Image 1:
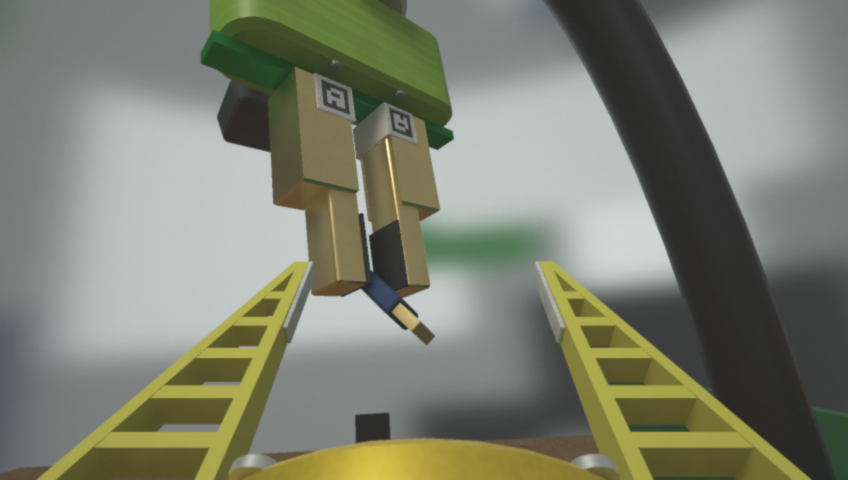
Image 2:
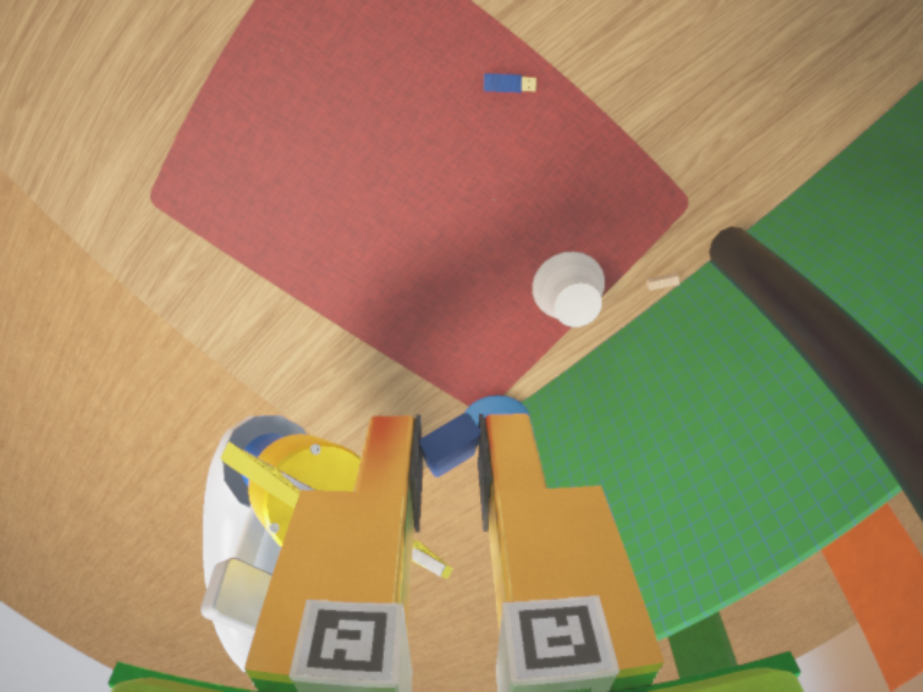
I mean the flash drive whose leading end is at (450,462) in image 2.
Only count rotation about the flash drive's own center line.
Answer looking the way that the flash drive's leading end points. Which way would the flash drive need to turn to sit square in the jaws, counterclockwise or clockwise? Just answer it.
Clockwise
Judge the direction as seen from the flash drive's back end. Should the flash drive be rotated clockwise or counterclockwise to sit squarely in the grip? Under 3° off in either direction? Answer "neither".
Clockwise
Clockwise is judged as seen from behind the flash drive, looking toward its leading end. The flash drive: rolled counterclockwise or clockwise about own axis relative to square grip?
Counterclockwise
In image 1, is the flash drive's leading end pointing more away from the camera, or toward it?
Toward
